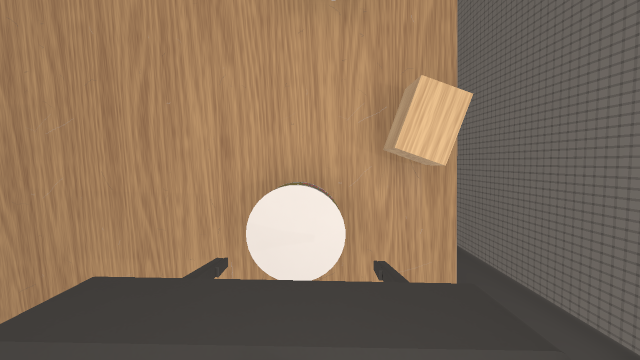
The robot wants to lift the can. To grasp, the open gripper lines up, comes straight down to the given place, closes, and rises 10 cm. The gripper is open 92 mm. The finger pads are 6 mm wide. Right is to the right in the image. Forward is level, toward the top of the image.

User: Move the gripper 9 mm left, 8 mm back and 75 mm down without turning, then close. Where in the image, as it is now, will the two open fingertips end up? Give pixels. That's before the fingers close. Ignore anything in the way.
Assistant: (248, 238) and (346, 240)

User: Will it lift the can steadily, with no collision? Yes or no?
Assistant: Yes

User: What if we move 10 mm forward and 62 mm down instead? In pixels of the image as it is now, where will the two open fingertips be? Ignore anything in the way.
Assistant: (254, 222) and (358, 225)

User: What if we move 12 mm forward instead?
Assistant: (227, 242) and (373, 245)

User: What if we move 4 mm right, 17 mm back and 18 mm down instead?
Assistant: (243, 274) and (373, 277)

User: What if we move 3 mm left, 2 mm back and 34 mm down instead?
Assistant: (240, 246) and (359, 248)

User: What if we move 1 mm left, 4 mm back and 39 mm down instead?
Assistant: (244, 246) and (361, 249)

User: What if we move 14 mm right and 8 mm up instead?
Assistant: (246, 267) and (399, 270)

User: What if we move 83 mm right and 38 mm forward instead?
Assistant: (359, 202) and (506, 205)

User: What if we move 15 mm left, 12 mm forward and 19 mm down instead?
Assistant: (216, 234) and (346, 236)
